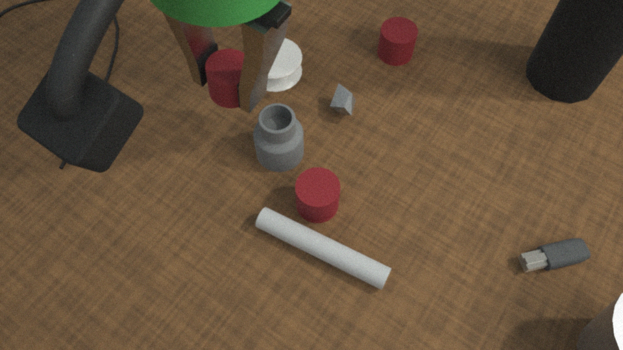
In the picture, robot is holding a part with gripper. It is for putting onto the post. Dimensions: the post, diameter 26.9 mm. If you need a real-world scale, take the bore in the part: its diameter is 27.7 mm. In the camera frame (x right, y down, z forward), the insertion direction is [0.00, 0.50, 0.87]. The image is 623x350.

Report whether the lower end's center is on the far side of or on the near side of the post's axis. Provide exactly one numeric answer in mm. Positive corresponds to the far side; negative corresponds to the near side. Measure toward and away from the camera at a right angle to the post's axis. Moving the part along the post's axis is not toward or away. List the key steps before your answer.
Lower end at (230, 90), post at (276, 117)
Gap along the axis ≈ 1.9 mm
Pushed straight on, it lands at (231, 92)
Its miss has a component of 31.7 px to the far side
Scale that way ≈ 1.09 px/mm
Offset = 31.7 / 1.09 = 29.1 mm
Answer: 29.1
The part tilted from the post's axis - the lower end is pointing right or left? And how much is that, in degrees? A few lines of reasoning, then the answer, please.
Lower end at (230, 90)
20 mm back along its center line: (229, 73)
If it were straight, that would be at (226, 72)
The difference has a component of 2.3 px right
At about 1.43 px/mm, that's 2.3 / 1.43 = 1.6 mm
Its tail end leans asin(1.6 / 20) = 5° that way, so its lower end points left
Answer: 5° left
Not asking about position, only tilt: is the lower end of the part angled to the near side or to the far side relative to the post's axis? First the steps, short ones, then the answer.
If it were straight, the part would be seen about 40° from end-on
It's seen about 36° from end-on
Its tail end leans 40 - 36 = 4° to the near side, so its lower end points to the far side
Answer: Far side
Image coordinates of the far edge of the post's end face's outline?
(274, 103)
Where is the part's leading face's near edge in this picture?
(233, 108)
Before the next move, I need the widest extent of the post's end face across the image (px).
36
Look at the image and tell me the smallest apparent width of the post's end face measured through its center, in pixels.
29
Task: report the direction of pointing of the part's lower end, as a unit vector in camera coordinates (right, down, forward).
[-0.10, 0.44, 0.89]
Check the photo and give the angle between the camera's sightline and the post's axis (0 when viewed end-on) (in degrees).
37
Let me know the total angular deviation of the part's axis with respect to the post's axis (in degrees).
6
